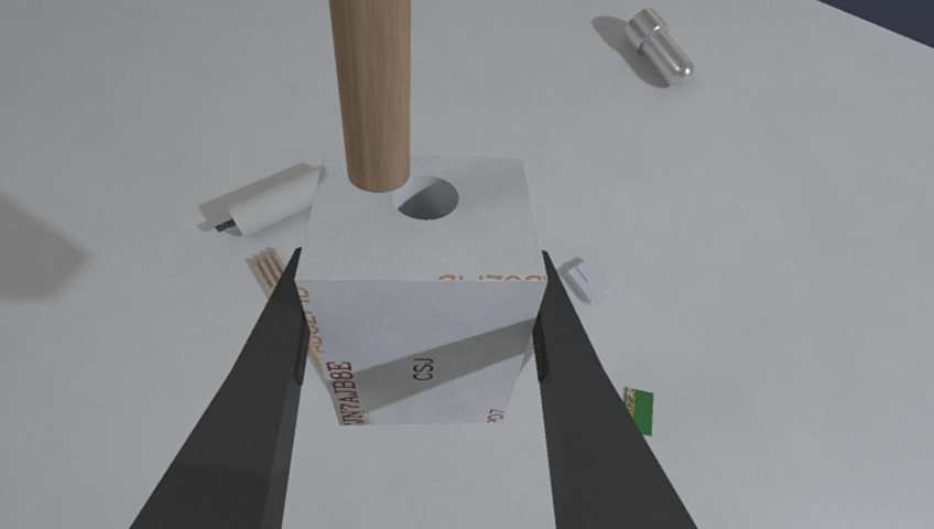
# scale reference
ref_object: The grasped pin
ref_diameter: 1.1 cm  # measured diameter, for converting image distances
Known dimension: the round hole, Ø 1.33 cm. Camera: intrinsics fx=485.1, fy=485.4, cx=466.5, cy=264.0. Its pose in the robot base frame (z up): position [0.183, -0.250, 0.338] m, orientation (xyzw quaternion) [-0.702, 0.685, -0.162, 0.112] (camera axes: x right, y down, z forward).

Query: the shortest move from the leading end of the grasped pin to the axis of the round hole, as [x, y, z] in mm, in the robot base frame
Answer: [4.4, -8.2, -1.5]

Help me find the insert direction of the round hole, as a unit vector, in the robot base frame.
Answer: [-0.32, 0.00, -0.95]

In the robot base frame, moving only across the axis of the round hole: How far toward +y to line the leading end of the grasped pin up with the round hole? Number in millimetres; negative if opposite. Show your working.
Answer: Move to the right ≈ 8.6 mm, along [0.09, -1.00, -0.03]
Move further from the camera ≈ 3.8 mm, along [0.94, 0.09, -0.32]
y: 8.6 × -1.0 + 3.8 × 0.09 = -8.3 mm
So: -8.3

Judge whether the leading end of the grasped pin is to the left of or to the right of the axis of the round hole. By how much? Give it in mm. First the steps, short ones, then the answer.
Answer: Tip at (379, 173), round hole at (425, 197)
Gap along the axis ≈ 9.1 mm
Pushed straight in, it lands at (382, 210)
Its miss has a component of 44.3 px to the left
Scale that way ≈ 5.13 px/mm
Offset = 44.3 / 5.13 = 8.6 mm
So: left, 8.6 mm

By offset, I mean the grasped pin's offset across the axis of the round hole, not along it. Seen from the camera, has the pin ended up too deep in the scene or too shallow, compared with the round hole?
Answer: Too shallow

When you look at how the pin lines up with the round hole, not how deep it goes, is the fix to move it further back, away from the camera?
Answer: Yes

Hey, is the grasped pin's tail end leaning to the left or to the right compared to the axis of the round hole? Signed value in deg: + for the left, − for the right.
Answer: -1
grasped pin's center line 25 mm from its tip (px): (371, 29)
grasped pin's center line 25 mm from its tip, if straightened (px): (367, 31)
